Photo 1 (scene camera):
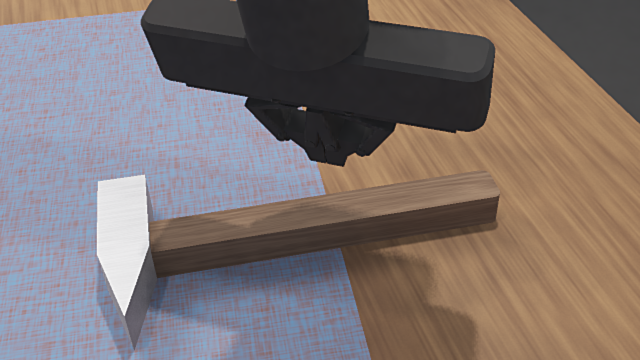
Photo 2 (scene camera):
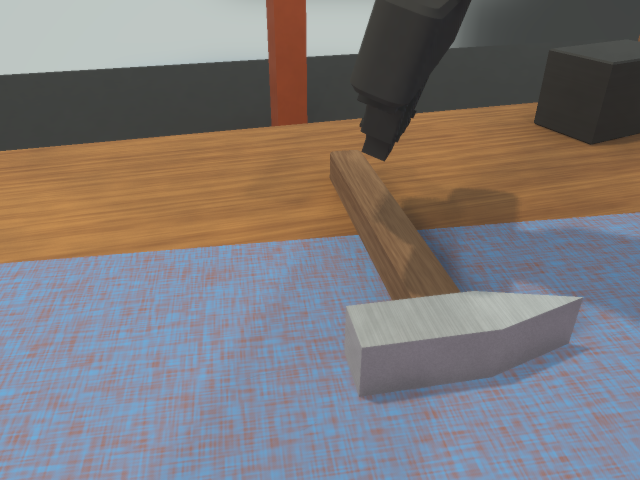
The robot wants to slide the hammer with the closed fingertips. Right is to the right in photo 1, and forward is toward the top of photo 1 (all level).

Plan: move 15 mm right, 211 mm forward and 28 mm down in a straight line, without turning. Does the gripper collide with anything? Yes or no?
No
